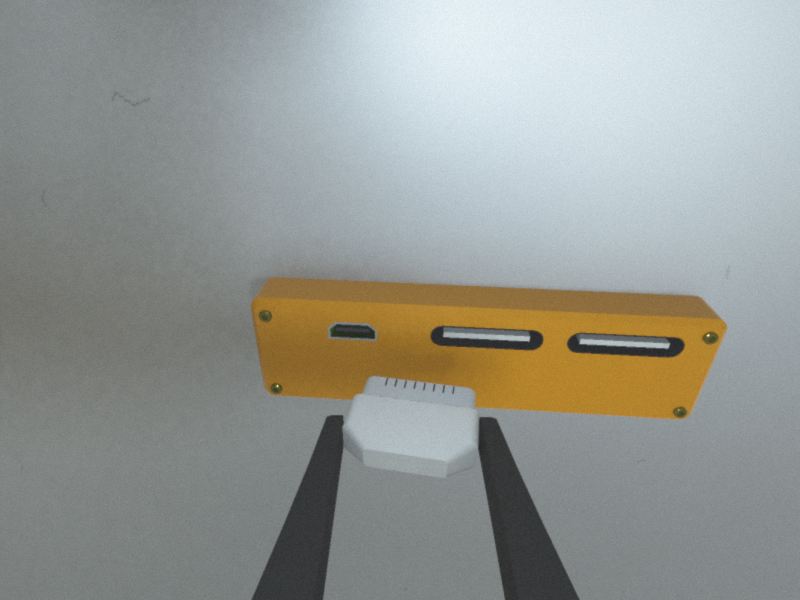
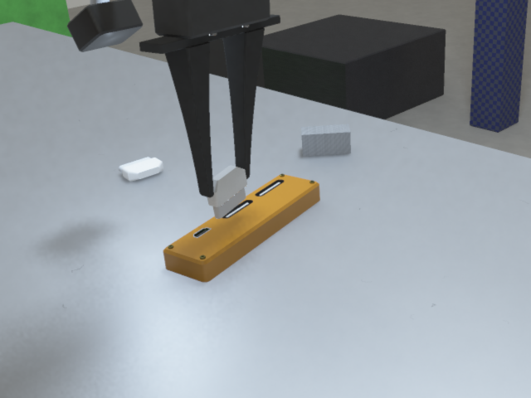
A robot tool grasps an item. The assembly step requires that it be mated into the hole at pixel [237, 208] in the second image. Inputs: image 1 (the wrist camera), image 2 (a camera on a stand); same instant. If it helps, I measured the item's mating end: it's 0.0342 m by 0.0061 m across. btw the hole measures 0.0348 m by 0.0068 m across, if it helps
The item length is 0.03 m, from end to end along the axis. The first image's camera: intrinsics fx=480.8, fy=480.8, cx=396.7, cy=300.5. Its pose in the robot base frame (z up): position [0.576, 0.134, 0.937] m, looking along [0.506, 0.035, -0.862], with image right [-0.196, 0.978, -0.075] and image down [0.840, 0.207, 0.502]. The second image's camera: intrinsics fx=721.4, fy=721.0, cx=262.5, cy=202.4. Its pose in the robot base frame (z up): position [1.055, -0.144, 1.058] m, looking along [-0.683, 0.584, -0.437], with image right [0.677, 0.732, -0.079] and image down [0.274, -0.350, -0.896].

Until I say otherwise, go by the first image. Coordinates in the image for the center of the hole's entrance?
(486, 338)
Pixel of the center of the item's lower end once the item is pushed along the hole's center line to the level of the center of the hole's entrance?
(421, 363)
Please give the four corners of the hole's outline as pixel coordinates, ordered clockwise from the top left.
(433, 326), (542, 332), (538, 349), (432, 344)
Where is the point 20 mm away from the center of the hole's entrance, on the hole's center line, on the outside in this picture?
(492, 378)
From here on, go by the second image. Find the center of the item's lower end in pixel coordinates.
(230, 207)
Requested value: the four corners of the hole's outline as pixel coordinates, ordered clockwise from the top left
(220, 216), (247, 199), (253, 201), (227, 218)
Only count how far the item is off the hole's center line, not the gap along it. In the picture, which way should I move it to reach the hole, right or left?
right
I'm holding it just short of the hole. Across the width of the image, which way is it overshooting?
To the left.
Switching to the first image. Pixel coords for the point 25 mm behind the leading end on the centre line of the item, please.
(407, 449)
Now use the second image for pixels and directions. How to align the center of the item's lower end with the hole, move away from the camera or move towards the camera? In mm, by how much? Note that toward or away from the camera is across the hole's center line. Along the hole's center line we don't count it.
away, 23 mm
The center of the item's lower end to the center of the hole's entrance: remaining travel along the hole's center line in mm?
13 mm
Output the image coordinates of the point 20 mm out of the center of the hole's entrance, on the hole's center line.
(234, 185)
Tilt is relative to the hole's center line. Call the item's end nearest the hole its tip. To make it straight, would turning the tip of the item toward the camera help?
Yes
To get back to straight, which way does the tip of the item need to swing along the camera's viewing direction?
Toward the camera
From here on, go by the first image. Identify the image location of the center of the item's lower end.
(420, 388)
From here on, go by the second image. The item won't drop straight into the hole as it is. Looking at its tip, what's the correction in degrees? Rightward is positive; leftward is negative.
-3.9°
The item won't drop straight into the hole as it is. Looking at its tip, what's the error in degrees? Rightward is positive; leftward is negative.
+3.9°
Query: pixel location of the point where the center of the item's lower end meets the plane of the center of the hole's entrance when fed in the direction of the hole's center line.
(232, 222)
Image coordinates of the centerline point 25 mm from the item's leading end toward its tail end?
(225, 178)
